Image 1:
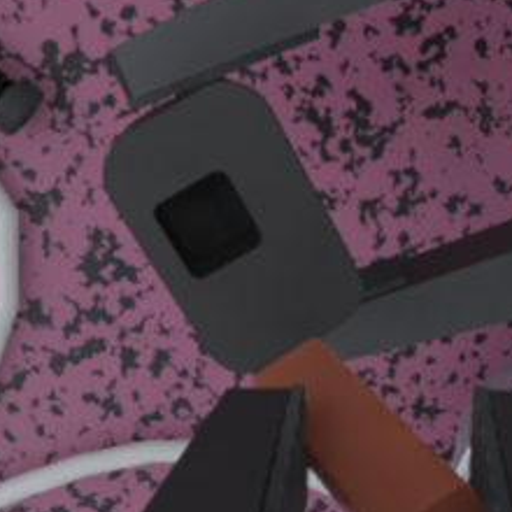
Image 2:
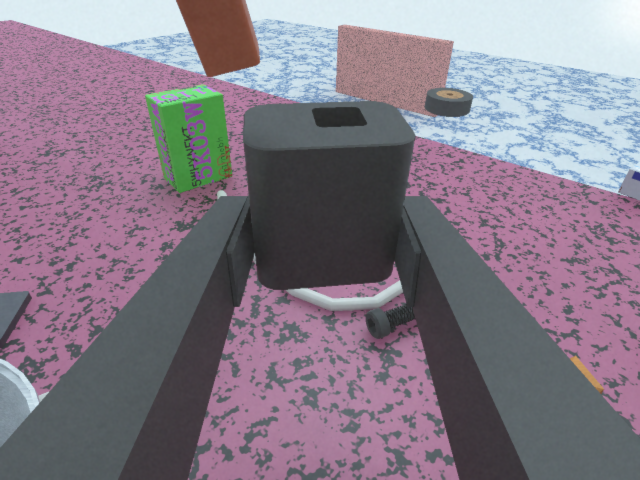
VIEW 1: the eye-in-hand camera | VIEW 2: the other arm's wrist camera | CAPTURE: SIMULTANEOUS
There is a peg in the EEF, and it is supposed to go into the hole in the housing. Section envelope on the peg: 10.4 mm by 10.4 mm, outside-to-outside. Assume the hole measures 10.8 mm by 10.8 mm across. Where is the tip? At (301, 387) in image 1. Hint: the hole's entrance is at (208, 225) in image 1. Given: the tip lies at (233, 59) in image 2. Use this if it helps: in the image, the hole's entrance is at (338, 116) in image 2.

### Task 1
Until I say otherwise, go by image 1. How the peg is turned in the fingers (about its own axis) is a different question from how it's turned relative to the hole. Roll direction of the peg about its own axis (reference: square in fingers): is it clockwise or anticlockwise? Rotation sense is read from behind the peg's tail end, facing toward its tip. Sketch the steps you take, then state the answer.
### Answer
Across its tip, its midline runs from (267, 410) to (334, 365)
Square in the fingers, that would run from (262, 395) to (339, 380)
So it's rolled about 26° anticlockwise
Answer: anticlockwise
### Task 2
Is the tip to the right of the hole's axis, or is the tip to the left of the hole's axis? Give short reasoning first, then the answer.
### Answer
Tip at (301, 387), hole at (208, 225)
Gap along the axis ≈ 12.1 mm
Pushed straight in, it lands at (291, 361)
Its miss has a component of 74.2 px to the right
Scale that way ≈ 7.53 px/mm
Offset = 74.2 / 7.53 = 9.9 mm
Answer: right
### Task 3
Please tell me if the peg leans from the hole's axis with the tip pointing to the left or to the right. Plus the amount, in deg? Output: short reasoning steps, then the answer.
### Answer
Tip at (301, 387)
30 mm back along its center line: (403, 502)
If it were straight, that would be at (335, 479)
The difference has a component of 69.7 px to the right
At about 9.72 px/mm, that's 69.7 / 9.72 = 7.2 mm
Its tail end leans asin(7.2 / 30) = 14° that way, so its tip points to the left
Answer: 14 degrees left
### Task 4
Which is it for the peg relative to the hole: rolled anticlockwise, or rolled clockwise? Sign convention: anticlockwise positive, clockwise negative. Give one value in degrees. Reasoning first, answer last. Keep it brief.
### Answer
Across its tip, its midline runs from (267, 410) to (334, 365)
Matched to the hole, that would run from (267, 410) to (334, 365)
So it's rolled about 0°
Answer: 0
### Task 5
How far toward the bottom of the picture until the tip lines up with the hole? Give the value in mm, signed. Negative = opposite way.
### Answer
-18.7
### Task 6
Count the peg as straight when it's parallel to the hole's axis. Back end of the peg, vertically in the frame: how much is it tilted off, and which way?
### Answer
7°, down
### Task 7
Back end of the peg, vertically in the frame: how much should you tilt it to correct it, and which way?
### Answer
7°, up
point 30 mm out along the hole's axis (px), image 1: (216, 271)
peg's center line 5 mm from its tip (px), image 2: (224, 32)
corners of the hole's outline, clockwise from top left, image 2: (310, 108), (358, 106), (368, 125), (316, 127)
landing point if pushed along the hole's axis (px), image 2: (239, 120)
